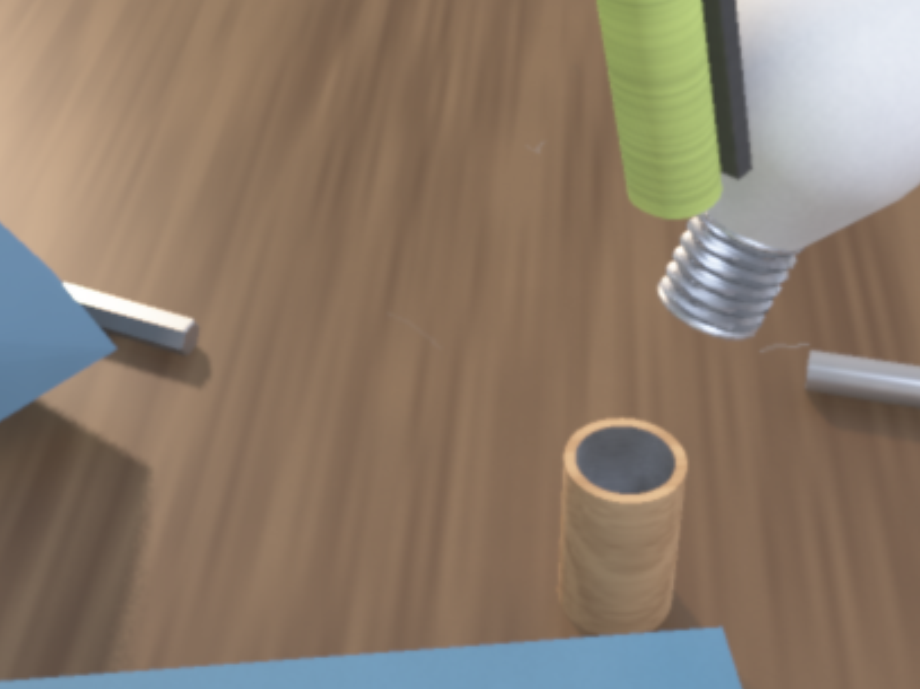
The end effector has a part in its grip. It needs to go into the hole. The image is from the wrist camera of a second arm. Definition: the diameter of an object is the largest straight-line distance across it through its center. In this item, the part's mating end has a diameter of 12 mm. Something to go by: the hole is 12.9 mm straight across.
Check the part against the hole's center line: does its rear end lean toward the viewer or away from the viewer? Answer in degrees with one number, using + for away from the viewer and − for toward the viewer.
11
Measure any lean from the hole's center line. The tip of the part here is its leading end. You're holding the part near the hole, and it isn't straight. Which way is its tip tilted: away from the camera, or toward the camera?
toward
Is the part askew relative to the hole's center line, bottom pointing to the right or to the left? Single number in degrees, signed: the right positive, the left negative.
-18
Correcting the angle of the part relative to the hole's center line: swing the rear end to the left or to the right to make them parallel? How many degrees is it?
left, 18 degrees
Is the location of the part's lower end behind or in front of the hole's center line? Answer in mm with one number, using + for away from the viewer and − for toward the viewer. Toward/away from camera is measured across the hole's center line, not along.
-11
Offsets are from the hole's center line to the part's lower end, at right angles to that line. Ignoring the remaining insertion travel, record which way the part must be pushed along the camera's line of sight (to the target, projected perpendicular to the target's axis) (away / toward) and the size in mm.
Away, 11 mm
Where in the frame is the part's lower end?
(706, 310)
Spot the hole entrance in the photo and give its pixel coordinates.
(625, 459)
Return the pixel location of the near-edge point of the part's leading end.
(708, 336)
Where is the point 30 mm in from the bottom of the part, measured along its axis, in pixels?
(830, 68)
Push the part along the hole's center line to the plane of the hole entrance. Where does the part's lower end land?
(681, 529)
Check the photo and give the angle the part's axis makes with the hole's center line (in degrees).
22 degrees
